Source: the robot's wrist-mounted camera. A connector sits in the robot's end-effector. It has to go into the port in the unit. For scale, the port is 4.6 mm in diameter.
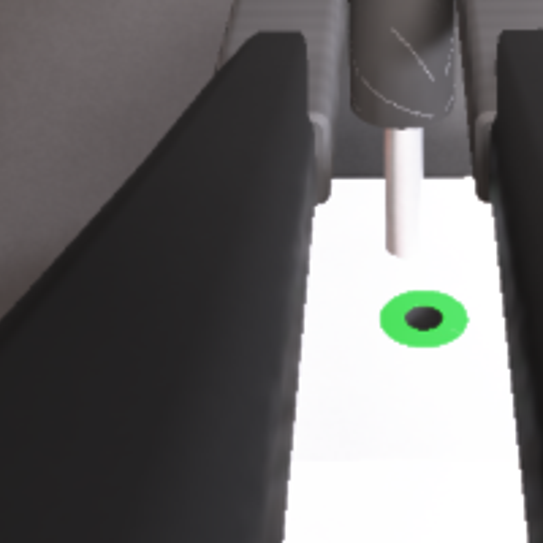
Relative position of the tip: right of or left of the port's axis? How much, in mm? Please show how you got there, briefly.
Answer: Tip at (403, 251), port at (423, 318)
Gap along the axis ≈ 14.9 mm
Pushed straight in, it lands at (404, 365)
Its miss has a component of 20.0 px left
Scale that way ≈ 8.8 px/mm
Offset = 20.0 / 8.8 = 2.3 mm
=> Left, 2.3 mm

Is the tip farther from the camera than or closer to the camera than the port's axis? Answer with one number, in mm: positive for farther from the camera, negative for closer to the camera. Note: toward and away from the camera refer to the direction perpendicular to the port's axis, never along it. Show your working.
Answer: Tip at (403, 251), port at (423, 318)
Gap along the axis ≈ 14.9 mm
Pushed straight in, it lands at (404, 365)
Its miss has a component of 47.4 px closer to the camera
Scale that way ≈ 5.96 px/mm
Offset = 47.4 / 5.96 = 8.0 mm
=> -8.0

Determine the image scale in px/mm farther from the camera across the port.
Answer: 5.7

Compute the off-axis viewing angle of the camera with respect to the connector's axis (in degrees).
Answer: 54°

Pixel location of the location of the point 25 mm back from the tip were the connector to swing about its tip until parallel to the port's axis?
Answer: (401, 41)

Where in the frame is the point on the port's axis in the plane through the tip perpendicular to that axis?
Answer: (423, 208)
